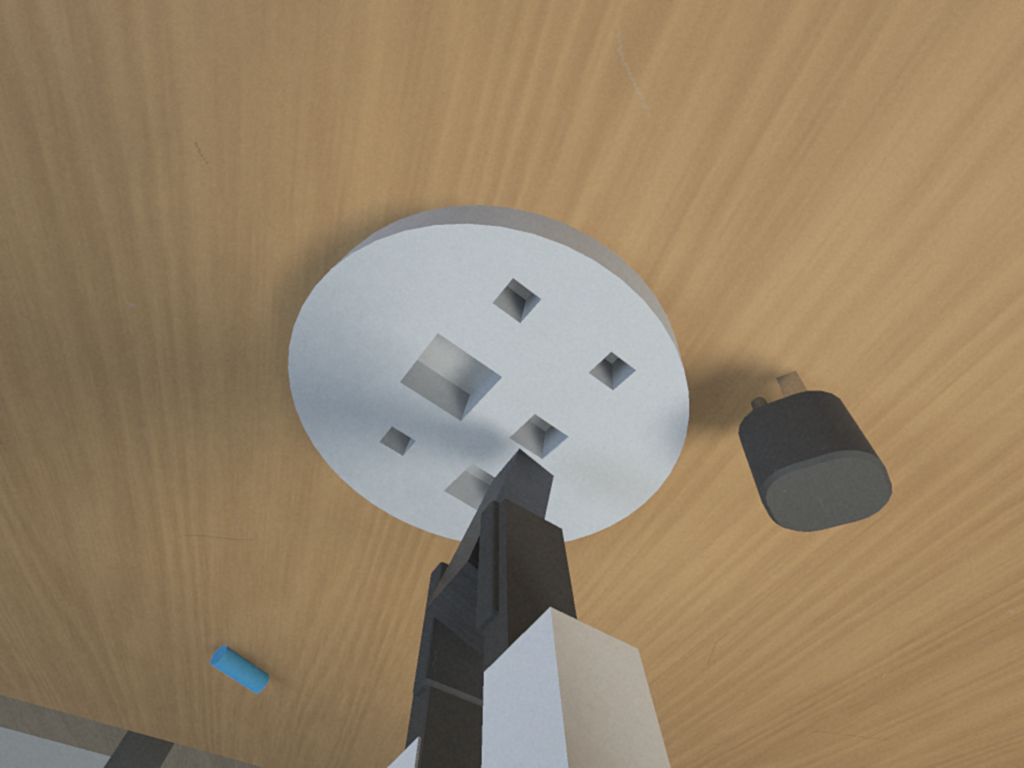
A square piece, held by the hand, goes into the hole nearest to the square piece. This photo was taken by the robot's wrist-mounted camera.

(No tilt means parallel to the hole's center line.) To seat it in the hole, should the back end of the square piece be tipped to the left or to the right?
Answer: right

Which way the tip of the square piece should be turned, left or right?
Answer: It should be turned to the left.

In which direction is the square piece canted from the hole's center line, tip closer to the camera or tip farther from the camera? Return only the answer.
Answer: farther

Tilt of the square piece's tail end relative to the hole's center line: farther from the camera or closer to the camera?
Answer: closer

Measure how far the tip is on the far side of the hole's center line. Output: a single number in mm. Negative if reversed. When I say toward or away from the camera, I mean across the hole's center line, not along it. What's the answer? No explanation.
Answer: 3.7

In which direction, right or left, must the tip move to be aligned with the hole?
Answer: right

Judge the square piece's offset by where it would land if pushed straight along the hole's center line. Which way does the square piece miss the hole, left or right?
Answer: left

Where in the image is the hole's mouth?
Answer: (538, 437)

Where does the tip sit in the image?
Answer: (523, 477)

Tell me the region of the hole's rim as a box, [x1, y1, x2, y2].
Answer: [509, 414, 568, 459]

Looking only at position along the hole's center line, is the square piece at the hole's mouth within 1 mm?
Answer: no

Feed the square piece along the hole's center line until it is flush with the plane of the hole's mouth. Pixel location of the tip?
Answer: (528, 444)

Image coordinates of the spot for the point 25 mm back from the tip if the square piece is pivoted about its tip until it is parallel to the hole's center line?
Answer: (513, 542)

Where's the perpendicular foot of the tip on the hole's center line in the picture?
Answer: (533, 470)

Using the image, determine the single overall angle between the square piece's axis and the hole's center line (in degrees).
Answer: 24.1
